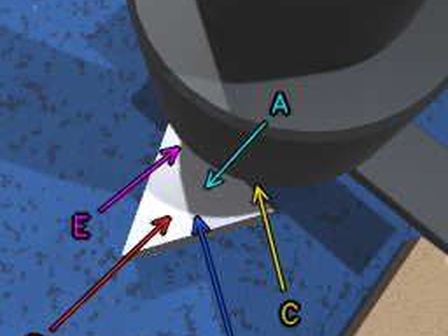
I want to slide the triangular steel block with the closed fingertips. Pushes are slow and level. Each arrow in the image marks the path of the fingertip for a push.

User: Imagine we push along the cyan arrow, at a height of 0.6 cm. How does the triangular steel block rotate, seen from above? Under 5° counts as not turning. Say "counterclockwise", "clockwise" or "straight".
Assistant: straight
